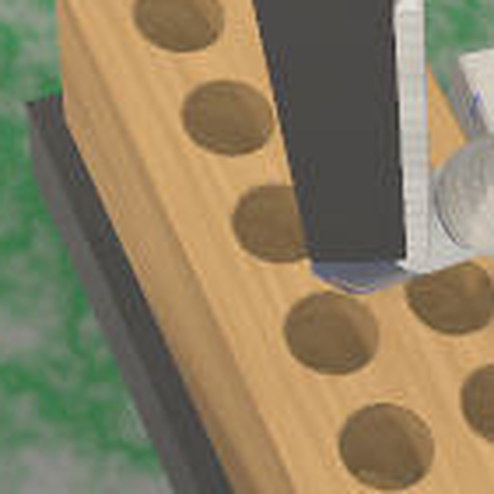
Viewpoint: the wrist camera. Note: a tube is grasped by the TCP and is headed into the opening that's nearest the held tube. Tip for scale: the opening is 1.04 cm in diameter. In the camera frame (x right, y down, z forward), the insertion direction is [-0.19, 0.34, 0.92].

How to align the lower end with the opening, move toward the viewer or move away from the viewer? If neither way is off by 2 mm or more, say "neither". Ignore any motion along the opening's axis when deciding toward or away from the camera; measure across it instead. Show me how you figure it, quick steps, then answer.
Lower end at (319, 267), opening at (333, 330)
Gap along the axis ≈ 5.9 mm
Pushed straight in, it lands at (314, 295)
Its miss has a component of 31.1 px away from the viewer
Scale that way ≈ 7.9 px/mm
Offset = 31.1 / 7.9 = 3.9 mm
So: Toward
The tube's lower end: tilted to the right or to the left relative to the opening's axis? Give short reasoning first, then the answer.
Lower end at (319, 267)
30 mm back along its center line: (473, 205)
If it were straight, that would be at (348, 94)
The difference has a component of 143.0 px to the right
At about 10.91 px/mm, that's 143.0 / 10.91 = 13.1 mm
Its top leans asin(13.1 / 30) = 26° that way, so its lower end points to the left
So: Left
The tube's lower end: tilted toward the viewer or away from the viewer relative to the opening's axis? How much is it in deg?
14 degrees away
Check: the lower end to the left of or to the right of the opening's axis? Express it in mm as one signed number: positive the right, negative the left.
-2.7
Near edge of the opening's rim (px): (325, 371)
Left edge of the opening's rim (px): (286, 321)
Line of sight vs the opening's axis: 30 degrees
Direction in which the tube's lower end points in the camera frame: [-0.57, 0.02, 0.82]
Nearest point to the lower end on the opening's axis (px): (338, 303)
